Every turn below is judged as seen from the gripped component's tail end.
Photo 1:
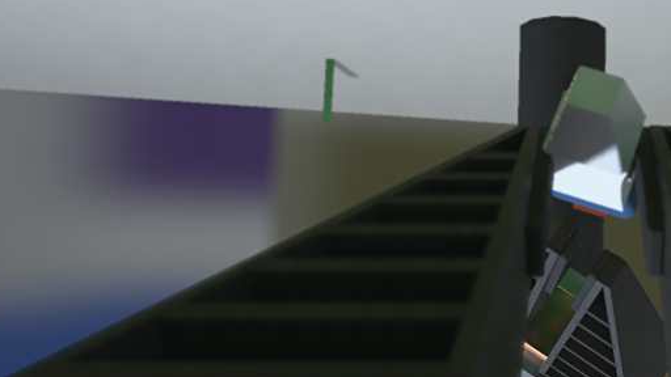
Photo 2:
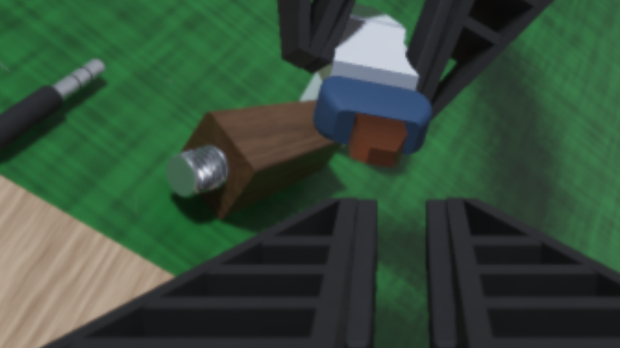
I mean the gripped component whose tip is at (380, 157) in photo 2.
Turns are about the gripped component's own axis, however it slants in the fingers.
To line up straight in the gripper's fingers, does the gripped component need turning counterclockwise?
yes
